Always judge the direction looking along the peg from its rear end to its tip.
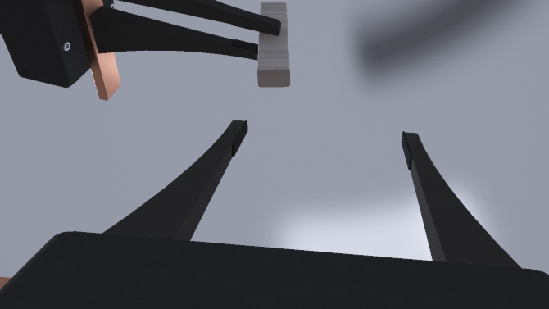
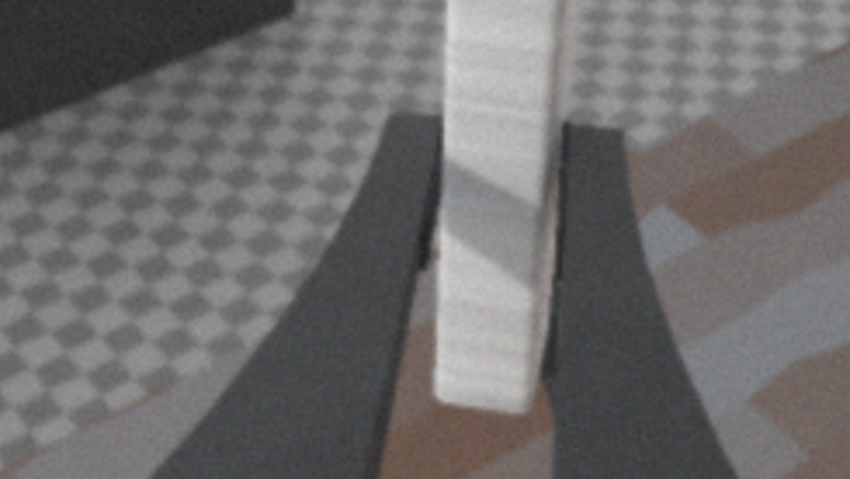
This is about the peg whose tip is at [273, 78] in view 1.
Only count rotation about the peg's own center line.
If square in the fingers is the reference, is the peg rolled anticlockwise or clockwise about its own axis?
clockwise

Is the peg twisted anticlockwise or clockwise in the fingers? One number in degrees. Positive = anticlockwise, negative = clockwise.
-6
